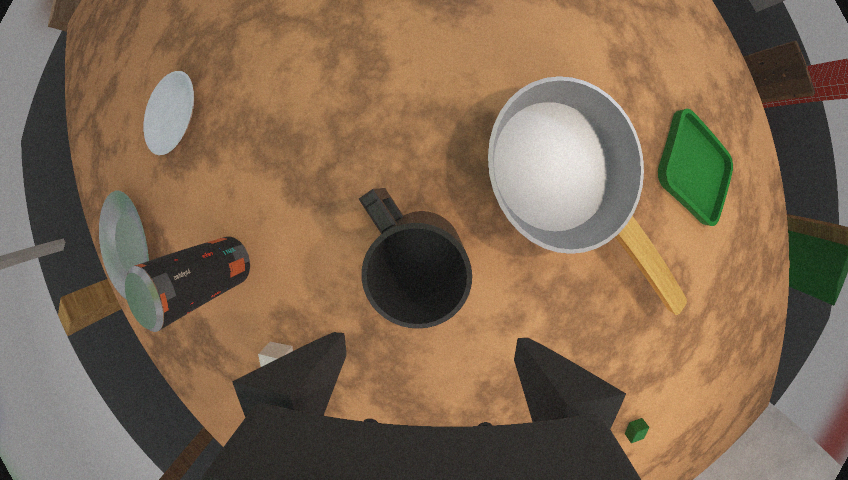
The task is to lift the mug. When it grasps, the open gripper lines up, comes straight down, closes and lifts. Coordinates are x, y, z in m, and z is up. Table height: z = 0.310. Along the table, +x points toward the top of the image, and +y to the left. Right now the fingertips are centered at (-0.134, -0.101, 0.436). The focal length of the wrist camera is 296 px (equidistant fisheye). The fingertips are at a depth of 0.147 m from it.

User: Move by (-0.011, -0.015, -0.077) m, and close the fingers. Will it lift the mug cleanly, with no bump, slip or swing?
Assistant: No

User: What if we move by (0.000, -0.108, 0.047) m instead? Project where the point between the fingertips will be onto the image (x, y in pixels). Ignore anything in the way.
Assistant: (656, 381)

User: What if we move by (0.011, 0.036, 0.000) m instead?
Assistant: (360, 327)

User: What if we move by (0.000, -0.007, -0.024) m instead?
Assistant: (442, 328)

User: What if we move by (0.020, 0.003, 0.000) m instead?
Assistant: (423, 316)

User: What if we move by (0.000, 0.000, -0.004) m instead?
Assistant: (430, 346)

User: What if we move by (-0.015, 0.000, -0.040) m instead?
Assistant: (431, 336)

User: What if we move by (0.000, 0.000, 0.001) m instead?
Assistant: (430, 350)

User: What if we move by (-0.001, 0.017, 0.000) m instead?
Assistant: (398, 349)
